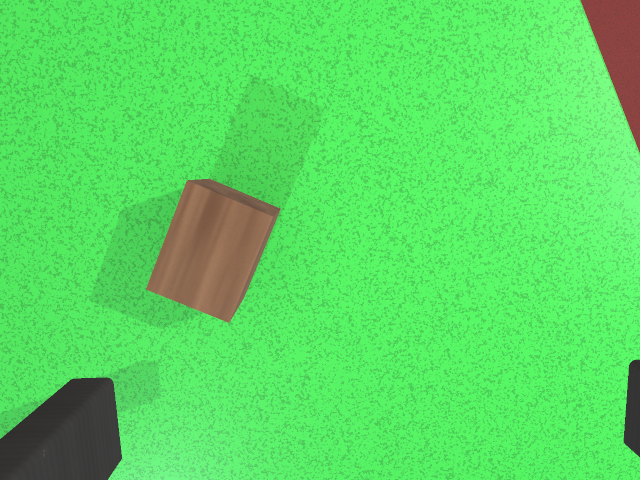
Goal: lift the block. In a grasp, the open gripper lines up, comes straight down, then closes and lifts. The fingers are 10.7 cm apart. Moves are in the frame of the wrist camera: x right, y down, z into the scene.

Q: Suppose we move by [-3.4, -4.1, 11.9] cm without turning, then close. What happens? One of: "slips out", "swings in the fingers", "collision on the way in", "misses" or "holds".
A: holds
